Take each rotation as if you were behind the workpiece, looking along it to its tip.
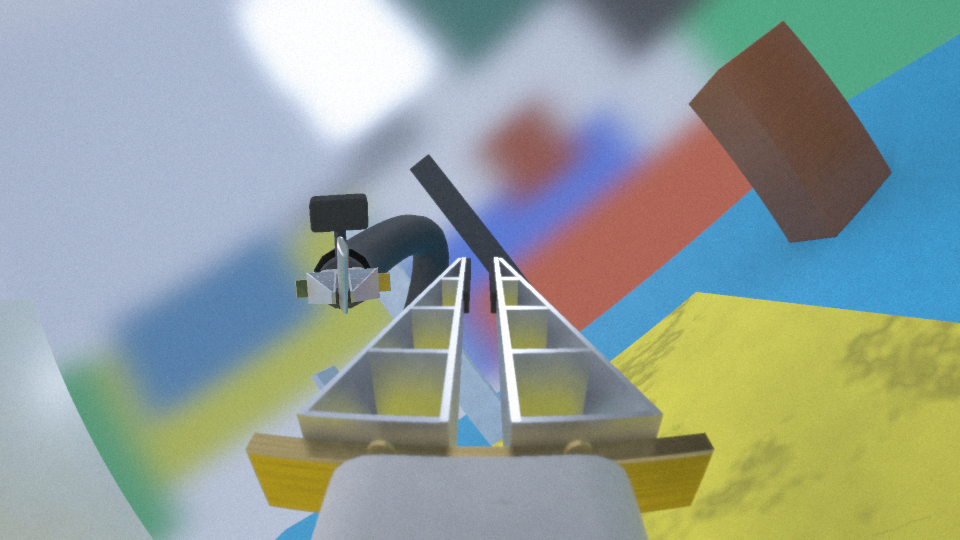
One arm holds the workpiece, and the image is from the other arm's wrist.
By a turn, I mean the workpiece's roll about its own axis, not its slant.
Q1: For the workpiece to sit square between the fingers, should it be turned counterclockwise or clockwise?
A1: counterclockwise
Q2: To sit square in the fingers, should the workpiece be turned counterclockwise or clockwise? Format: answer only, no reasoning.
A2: counterclockwise
